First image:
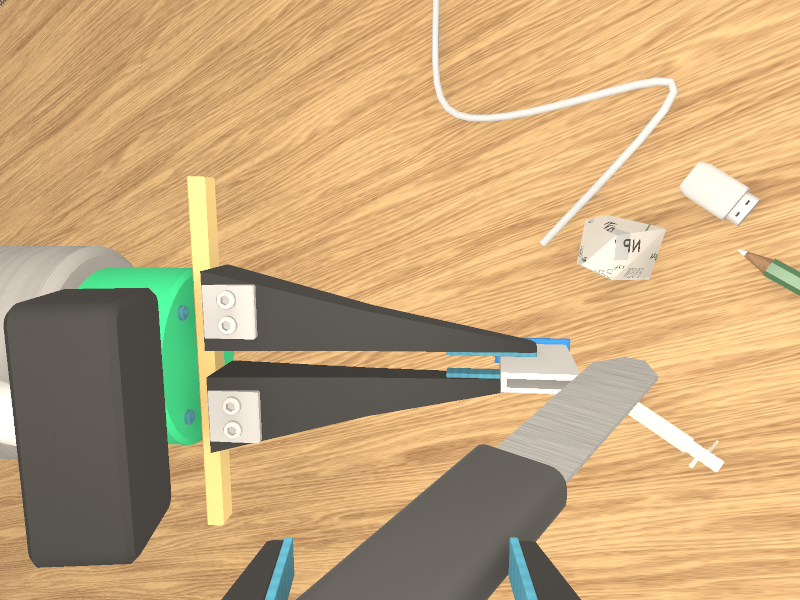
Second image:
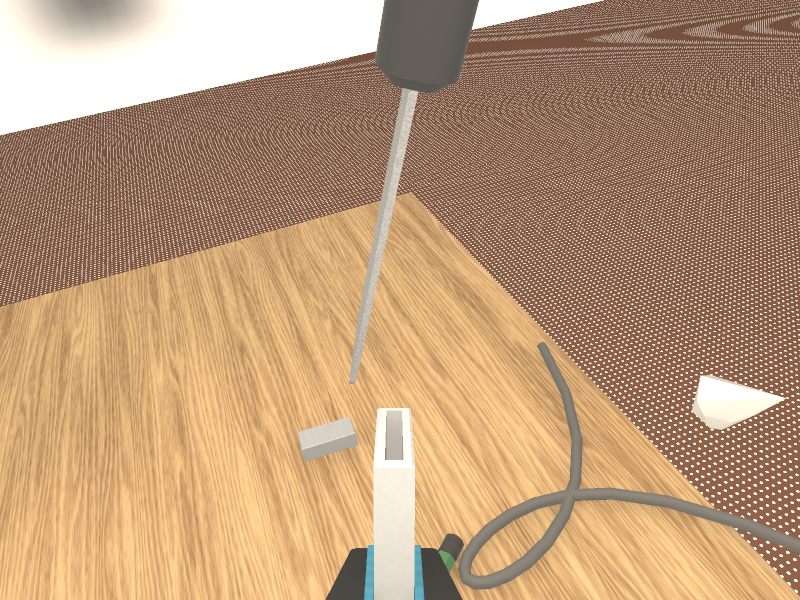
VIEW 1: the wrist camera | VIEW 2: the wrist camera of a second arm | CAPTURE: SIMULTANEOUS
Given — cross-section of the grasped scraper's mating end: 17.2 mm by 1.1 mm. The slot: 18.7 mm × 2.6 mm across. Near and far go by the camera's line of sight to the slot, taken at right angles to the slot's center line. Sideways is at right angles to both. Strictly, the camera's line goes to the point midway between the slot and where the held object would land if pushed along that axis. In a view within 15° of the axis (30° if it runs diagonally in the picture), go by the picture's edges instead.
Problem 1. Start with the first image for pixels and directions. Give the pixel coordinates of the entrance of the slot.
(540,384)
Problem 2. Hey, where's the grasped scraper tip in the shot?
(635,359)
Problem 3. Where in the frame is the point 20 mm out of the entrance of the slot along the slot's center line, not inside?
(546,407)
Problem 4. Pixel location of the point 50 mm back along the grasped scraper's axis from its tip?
(550,444)
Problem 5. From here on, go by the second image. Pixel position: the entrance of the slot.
(394,433)
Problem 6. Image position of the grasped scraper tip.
(351,373)
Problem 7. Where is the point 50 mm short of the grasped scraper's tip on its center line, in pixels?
(398,144)
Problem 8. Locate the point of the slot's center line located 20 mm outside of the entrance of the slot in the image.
(394,307)
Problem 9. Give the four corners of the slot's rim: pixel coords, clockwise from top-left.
(386,410), (401,410), (403,460), (384,460)
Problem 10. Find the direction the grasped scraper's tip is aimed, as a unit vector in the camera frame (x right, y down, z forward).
[-0.18, 0.71, 0.68]
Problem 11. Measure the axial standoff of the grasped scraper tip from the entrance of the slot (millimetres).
1.6 mm
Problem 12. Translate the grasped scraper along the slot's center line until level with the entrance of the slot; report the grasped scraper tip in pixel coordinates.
(351,381)
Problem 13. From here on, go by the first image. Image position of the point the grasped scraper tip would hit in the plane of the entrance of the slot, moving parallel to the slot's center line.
(634,358)
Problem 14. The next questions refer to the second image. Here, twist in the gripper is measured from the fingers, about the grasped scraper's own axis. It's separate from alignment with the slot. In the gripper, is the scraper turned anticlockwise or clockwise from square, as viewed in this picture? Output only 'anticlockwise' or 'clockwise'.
anticlockwise
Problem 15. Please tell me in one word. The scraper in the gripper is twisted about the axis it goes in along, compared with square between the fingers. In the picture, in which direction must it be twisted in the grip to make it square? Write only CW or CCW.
CW
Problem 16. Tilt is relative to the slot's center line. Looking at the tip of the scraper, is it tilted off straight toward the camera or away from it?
Away
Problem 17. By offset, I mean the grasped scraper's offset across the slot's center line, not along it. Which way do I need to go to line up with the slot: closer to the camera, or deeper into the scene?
Closer to the camera.
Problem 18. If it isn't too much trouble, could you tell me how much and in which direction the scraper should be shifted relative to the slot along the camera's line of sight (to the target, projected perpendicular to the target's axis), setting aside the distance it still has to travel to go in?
24.9 mm toward the camera
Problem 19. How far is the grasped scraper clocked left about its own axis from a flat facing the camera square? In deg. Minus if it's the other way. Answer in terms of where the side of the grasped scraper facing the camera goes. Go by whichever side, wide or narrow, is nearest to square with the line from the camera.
-3
